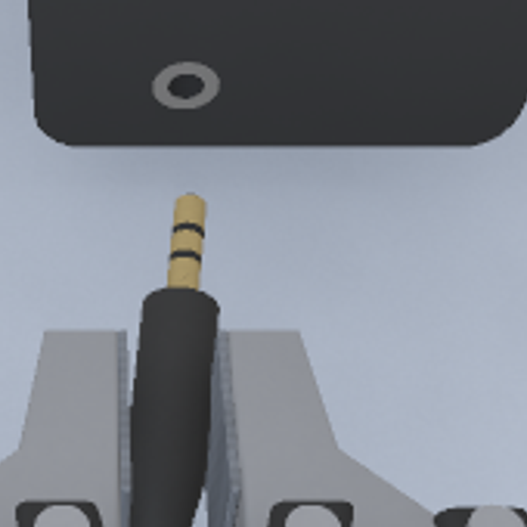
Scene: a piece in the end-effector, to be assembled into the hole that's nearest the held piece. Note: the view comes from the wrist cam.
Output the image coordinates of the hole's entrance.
(185, 86)
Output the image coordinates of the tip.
(191, 200)
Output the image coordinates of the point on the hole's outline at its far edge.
(186, 98)
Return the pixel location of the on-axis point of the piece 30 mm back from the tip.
(167, 443)
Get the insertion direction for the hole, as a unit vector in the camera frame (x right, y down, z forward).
[0.00, -0.91, 0.42]
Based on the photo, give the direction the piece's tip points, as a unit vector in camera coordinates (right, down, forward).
[0.11, -0.90, 0.42]
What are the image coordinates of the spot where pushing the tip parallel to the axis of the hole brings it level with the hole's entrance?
(185, 86)
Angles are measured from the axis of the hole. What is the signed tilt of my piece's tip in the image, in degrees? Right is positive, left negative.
7°
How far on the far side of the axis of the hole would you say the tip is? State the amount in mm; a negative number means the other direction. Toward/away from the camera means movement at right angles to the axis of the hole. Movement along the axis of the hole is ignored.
0
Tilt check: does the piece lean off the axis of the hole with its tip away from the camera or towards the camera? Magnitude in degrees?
away, 1°
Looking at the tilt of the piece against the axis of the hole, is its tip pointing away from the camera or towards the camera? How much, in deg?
away, 1°
